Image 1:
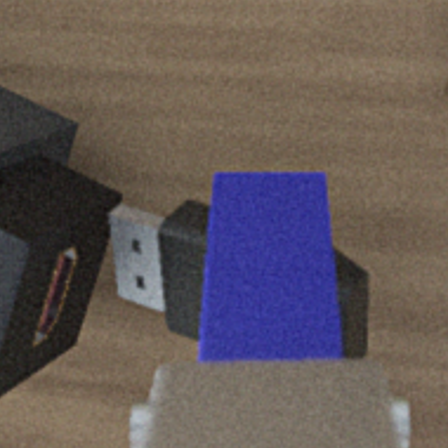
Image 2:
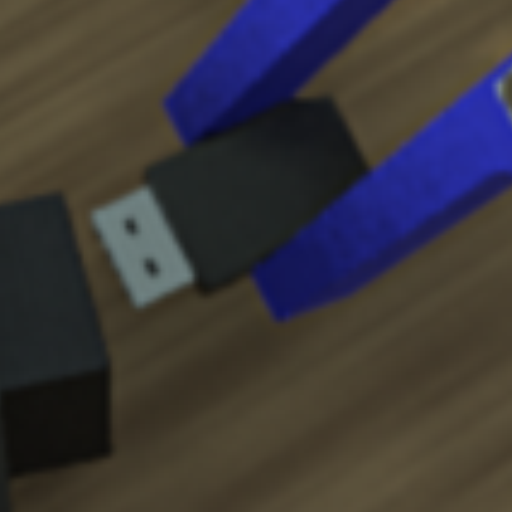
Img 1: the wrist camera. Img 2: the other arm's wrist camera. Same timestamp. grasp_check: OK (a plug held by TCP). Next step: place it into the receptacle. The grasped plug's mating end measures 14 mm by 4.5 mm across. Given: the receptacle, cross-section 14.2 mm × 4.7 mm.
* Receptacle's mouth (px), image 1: [56, 294]
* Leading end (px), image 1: [122, 246]
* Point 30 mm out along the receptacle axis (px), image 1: [245, 391]
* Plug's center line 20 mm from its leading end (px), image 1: [246, 289]
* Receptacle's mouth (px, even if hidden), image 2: [87, 318]
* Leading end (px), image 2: [112, 264]
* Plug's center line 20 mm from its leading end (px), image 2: [244, 199]
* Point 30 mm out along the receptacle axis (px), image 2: [307, 270]
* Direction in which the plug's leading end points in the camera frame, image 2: [-0.90, 0.44, -0.03]
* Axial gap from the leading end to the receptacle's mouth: 5.7 mm
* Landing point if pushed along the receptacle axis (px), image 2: [71, 273]
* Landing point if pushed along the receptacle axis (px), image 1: [87, 229]

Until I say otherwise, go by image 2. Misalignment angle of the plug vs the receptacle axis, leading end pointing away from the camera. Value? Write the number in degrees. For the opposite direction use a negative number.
1

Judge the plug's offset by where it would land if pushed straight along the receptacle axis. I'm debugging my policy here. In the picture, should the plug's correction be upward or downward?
Downward

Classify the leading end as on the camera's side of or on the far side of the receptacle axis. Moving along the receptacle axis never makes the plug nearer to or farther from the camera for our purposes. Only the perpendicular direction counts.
Far side

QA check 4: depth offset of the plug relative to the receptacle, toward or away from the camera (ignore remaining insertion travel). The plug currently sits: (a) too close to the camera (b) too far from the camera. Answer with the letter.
b

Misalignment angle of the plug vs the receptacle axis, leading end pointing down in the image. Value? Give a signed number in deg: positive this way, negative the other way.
14

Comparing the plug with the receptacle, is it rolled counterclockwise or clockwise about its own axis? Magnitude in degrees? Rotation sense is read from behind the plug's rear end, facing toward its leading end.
19° counterclockwise
